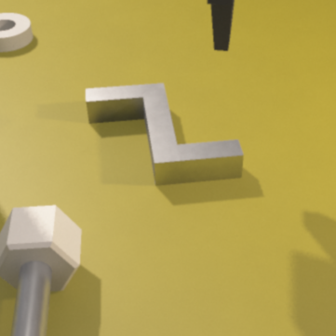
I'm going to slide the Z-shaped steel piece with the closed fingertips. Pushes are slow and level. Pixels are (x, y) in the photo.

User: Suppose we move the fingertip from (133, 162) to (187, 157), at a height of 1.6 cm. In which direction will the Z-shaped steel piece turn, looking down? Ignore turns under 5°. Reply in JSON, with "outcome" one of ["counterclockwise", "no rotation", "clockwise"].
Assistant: {"outcome": "counterclockwise"}
